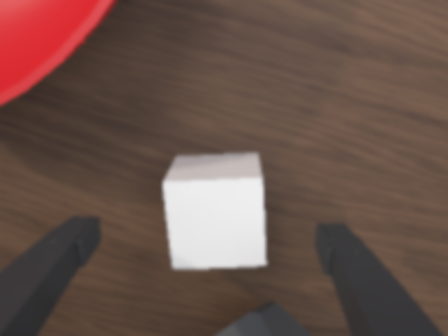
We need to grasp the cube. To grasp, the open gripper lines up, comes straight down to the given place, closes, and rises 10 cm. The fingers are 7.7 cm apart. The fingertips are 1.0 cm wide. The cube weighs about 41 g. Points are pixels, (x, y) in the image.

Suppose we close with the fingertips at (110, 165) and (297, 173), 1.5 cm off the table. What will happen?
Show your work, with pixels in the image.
Way in: clear.
The fingers overlap it by 2.1 cm from their tips.
Width at the pads: 3.5 cm
Once gripped, the pads press on it about 5° from head-on.
Weight: about 41 g
Center of mass: (217, 208), 1.6 cm horizontally from the middle of where it's gripped
The pads can hold that.
Answer: It's held firmly, and lifts cleanly.
